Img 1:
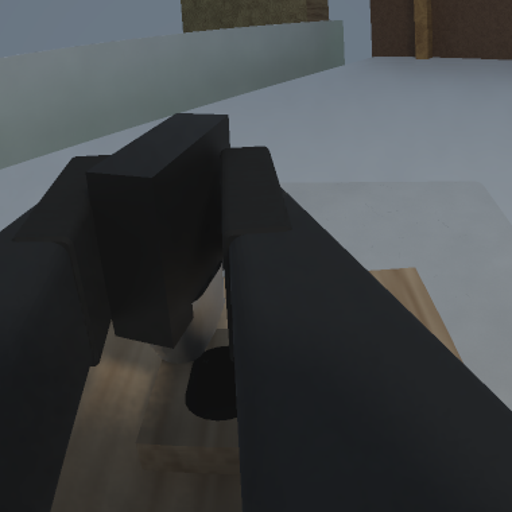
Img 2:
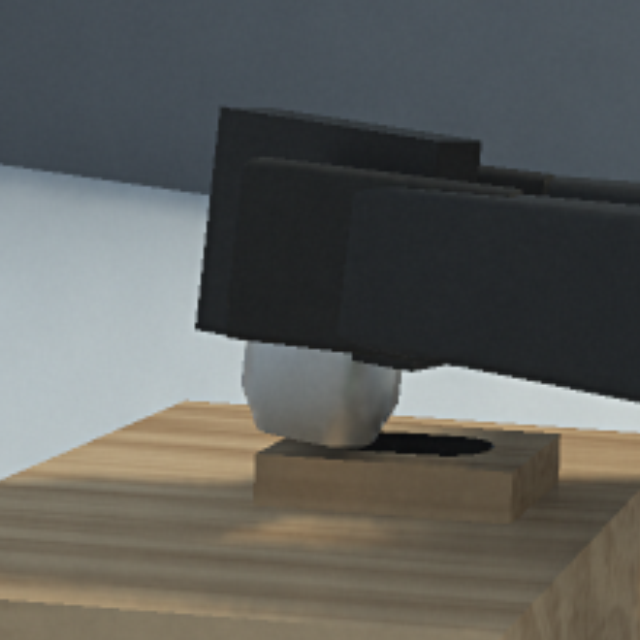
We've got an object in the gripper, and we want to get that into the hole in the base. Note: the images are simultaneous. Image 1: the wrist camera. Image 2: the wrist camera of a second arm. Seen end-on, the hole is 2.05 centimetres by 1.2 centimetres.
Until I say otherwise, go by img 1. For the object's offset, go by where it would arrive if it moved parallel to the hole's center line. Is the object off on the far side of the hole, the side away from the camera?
Yes

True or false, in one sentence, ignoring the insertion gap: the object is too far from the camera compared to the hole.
True, it is too far from the camera.

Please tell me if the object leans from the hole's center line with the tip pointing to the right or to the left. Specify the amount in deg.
1 degree left

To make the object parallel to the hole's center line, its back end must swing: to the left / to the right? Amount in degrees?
1 degree left

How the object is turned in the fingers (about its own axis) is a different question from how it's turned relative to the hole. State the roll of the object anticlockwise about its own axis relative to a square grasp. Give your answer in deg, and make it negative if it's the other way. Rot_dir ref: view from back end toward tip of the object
-20

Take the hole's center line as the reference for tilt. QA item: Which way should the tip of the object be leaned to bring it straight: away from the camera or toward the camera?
The tip should be leaned 4° toward the camera.

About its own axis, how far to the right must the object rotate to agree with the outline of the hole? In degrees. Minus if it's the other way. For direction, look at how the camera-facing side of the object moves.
14
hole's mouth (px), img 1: (223, 380)
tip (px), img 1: (187, 337)
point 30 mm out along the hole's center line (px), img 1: (208, 221)
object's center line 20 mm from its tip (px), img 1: (177, 246)
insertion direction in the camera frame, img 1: [0.07, 0.97, 0.24]
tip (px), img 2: (315, 434)
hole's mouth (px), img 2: (413, 443)
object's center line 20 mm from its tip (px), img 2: (333, 275)
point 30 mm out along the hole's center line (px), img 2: (423, 210)
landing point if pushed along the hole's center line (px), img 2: (314, 450)
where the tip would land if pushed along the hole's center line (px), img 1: (188, 346)

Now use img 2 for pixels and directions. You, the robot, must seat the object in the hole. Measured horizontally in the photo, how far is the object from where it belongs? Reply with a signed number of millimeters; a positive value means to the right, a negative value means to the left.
-12 mm

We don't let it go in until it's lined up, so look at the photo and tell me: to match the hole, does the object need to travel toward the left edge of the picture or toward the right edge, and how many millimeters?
Toward the right edge, 12 mm
